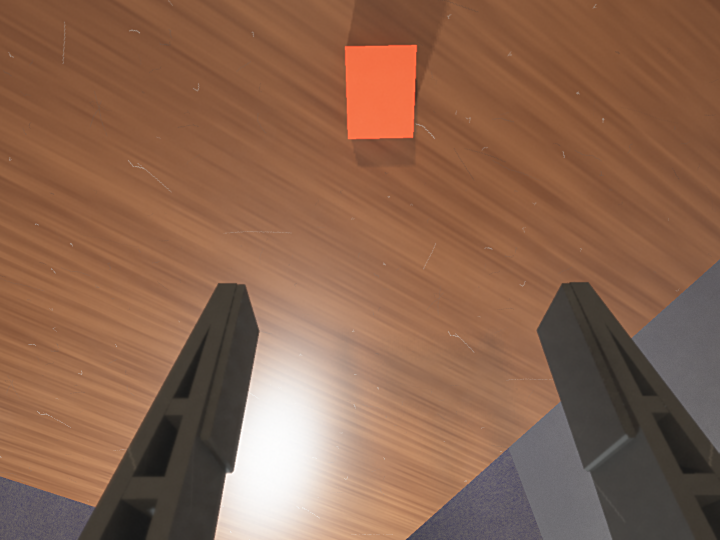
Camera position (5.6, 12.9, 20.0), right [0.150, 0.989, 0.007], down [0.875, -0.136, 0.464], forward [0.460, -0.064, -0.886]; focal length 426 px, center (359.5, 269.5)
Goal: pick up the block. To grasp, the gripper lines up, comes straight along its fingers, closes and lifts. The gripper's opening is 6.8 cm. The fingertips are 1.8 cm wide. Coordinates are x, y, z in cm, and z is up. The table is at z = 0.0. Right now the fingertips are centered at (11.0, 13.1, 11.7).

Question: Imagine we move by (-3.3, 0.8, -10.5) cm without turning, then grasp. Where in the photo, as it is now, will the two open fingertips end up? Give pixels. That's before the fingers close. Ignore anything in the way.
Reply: (306, 100) and (470, 100)

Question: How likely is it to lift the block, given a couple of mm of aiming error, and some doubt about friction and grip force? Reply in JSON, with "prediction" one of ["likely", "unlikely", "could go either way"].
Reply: {"prediction": "likely"}
